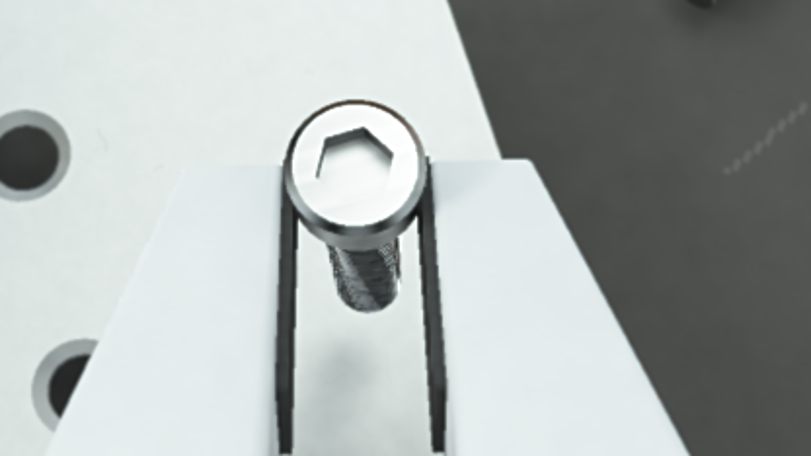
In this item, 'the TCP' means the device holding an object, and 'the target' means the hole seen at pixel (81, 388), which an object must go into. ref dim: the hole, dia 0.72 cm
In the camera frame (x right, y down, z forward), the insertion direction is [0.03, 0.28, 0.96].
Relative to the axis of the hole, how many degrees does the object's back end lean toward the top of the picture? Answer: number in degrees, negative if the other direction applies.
-0.9
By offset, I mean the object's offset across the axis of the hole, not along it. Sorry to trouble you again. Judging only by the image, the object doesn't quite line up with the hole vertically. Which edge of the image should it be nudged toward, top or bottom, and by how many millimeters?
Bottom, 7 mm
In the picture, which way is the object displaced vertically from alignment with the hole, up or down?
Up
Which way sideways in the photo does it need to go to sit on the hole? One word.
left
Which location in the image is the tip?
[368, 281]
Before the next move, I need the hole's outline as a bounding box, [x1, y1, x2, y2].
[45, 352, 117, 425]
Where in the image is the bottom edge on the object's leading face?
[368, 314]
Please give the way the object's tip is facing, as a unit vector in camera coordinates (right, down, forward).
[0.05, 0.27, 0.96]
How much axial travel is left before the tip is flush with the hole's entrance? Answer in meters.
Hard to tell from nearly end-on: about 0.010 to 0.027 m. A look from the side would settle it.
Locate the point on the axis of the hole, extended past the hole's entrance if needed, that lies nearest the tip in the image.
[49, 362]
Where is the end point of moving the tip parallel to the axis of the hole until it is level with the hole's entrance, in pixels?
[367, 315]
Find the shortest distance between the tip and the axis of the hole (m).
0.029 m
